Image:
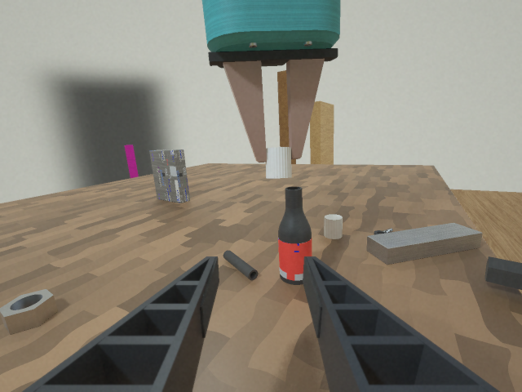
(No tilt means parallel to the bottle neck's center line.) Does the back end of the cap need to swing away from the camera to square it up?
No
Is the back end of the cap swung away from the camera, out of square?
Yes
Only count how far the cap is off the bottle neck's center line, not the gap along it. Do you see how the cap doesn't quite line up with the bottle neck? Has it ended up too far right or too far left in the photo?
It's ended up too far left.
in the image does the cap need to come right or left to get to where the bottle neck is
right
